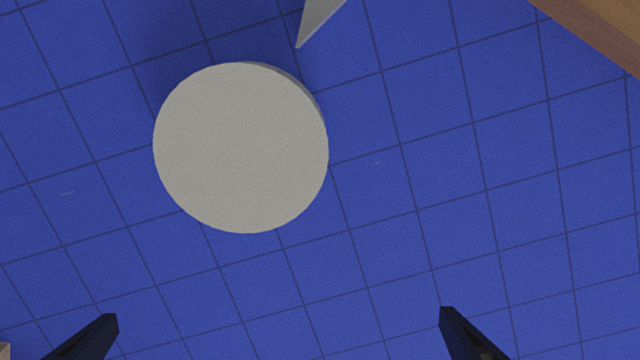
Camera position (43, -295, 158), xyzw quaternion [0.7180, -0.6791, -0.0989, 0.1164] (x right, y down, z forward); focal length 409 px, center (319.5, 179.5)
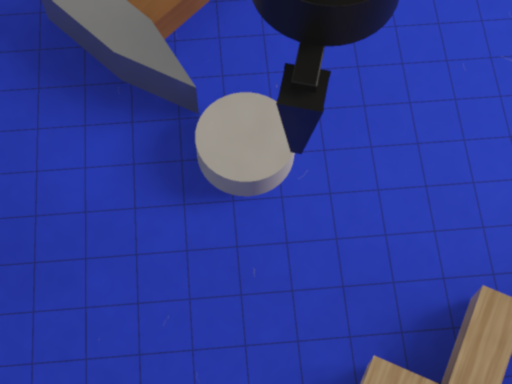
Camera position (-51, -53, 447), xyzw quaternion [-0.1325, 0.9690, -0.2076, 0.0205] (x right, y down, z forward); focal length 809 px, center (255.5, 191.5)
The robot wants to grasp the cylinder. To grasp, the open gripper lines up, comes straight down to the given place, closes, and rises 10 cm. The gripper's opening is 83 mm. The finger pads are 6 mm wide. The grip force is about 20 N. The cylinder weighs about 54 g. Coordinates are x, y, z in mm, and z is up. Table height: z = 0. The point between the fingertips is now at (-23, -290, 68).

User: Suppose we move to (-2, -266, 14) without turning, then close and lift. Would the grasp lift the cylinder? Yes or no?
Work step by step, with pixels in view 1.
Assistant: Open fingertips: (115, 177) and (341, 174)
Their height above the table: 14 mm
Way in: clear.
The fingers overlap it by 7 mm from their tips.
Width at the pads: 57 mm
Once gripped, the pads press on it about 10° from head-on.
Weight: about 54 g
Center of mass: (246, 146), 10 mm horizontally from the middle of where it's gripped
The pads can hold that.
Answer: Yes
